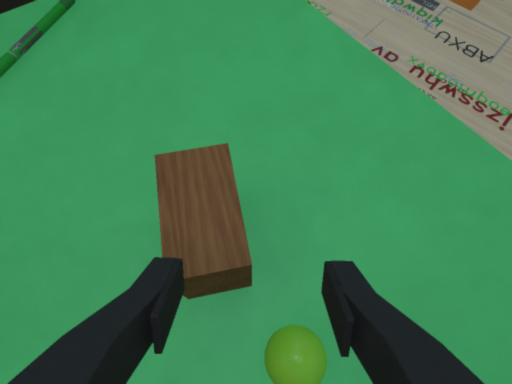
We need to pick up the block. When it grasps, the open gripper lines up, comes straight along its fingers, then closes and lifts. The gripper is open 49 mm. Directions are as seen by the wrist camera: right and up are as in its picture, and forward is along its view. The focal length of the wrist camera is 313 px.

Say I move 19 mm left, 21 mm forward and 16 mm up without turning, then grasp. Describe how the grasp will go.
It's held firmly, and lifts cleanly.

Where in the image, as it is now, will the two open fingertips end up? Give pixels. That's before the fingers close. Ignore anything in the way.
(149, 221) and (266, 224)

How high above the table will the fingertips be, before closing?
46 mm
